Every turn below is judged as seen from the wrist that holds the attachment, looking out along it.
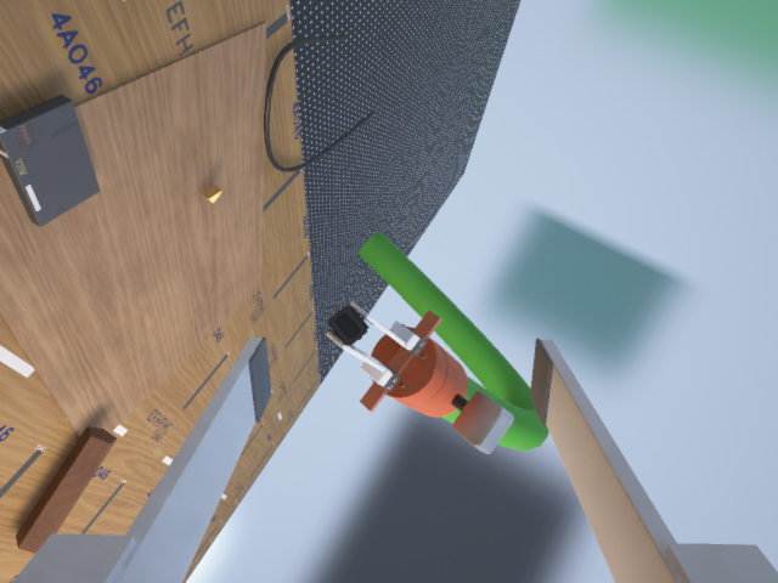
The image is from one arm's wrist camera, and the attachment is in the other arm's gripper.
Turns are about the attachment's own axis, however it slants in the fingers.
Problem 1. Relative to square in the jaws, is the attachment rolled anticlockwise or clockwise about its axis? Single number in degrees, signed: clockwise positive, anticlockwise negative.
-13
